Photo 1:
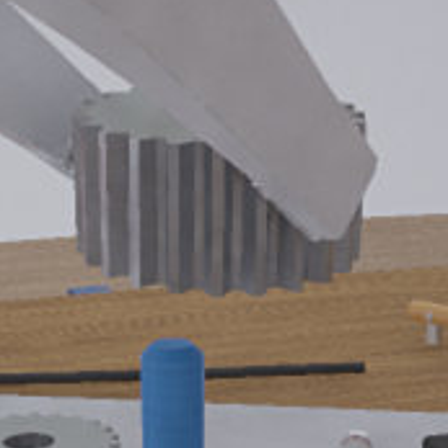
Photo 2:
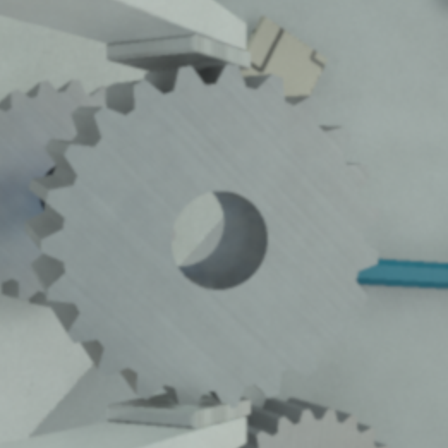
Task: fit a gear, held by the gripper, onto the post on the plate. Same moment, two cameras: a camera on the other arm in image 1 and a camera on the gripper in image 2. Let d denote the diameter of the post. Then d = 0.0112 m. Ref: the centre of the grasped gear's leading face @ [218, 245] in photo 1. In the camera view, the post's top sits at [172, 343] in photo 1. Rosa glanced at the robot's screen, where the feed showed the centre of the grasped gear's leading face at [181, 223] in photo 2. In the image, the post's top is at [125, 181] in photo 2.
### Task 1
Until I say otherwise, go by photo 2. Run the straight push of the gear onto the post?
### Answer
Not yet. Swing the gear's tail end 7 deg toward the top of the picture and 6 deg to the far side, pivoting on its leading end. Shift the gear 8.3 mm toward the top of the picture and 2.8 mm to the near side. Then push it straight on.
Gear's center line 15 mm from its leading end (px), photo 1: [219, 159]
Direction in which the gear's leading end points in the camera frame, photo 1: [0.05, 0.89, 0.46]
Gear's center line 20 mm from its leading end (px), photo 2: [214, 238]
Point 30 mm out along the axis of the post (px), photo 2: [178, 167]
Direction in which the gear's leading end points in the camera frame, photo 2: [-0.35, -0.13, 0.93]
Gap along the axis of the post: 18.0 mm
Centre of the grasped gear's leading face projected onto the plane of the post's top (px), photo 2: [149, 226]
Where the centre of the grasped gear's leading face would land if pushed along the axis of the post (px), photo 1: [219, 348]
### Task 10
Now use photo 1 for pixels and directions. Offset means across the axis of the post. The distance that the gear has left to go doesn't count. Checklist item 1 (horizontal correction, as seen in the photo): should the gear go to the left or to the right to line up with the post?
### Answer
Left
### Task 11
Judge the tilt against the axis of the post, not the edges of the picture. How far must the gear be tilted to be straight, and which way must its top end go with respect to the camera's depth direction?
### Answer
9 degrees, top end away from the camera
